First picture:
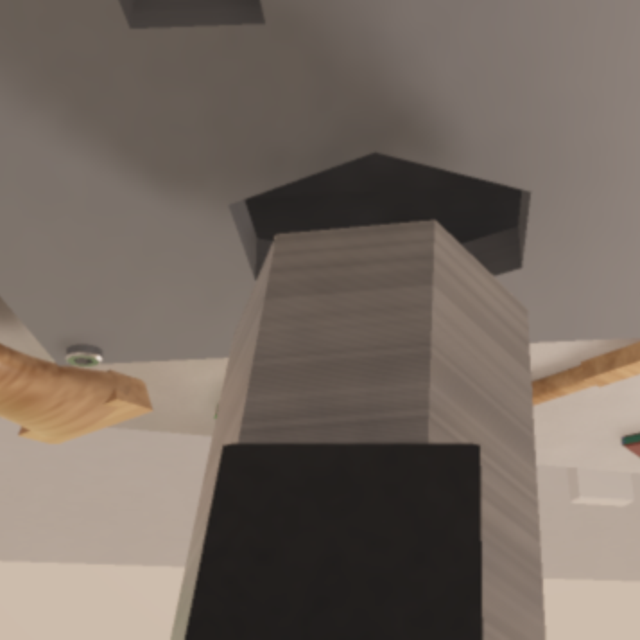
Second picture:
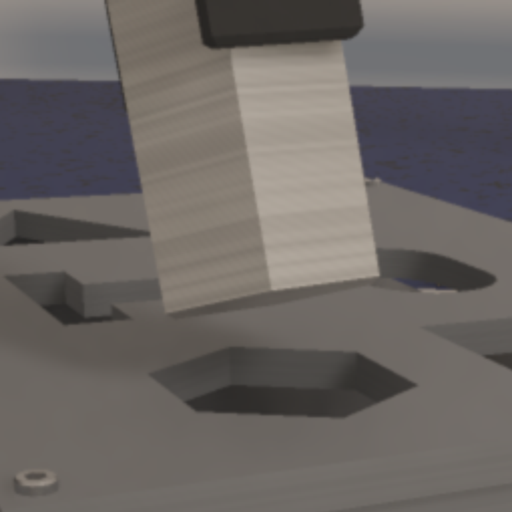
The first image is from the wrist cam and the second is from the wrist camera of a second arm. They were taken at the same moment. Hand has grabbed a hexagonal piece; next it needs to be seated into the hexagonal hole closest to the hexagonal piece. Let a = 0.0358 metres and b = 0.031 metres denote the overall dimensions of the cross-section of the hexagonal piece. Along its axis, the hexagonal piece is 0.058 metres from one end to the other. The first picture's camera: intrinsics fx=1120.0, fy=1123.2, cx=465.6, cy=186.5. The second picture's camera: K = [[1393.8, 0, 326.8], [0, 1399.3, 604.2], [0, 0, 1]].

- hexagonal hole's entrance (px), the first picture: [385, 238]

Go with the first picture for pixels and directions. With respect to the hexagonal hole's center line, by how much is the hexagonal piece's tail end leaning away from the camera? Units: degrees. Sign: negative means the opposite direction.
-19

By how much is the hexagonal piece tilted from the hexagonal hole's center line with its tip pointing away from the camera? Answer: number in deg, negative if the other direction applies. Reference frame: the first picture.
19

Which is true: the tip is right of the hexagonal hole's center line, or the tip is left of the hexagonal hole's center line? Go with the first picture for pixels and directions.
left
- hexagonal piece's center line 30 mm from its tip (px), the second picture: [236, 89]
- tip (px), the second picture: [273, 298]
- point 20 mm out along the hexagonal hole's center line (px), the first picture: [388, 389]
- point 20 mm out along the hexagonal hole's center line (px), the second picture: [283, 245]
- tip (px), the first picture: [379, 321]
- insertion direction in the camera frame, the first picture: [-0.06, -0.86, 0.50]

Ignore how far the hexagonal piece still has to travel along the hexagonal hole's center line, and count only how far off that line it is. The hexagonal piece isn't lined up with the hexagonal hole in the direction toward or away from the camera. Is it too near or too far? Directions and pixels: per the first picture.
Too near
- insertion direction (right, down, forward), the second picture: [-0.02, 0.91, 0.42]

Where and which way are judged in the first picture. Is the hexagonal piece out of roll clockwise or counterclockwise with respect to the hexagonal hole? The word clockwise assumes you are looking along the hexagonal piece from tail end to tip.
clockwise

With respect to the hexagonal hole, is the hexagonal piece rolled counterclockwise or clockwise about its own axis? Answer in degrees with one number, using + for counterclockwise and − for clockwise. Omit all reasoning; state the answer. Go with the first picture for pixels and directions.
-23
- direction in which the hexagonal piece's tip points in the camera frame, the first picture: [0.00, -0.65, 0.76]
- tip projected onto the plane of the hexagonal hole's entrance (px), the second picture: [272, 377]
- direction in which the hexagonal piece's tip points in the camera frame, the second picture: [0.17, 0.97, 0.16]
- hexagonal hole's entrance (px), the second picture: [282, 379]
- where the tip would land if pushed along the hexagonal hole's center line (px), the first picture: [377, 232]

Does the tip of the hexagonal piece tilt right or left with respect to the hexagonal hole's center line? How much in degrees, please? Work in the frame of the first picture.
right, 4°

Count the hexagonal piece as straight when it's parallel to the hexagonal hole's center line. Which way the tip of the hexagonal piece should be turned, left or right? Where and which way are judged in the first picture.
It should be turned to the left.
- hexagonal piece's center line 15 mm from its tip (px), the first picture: [371, 423]
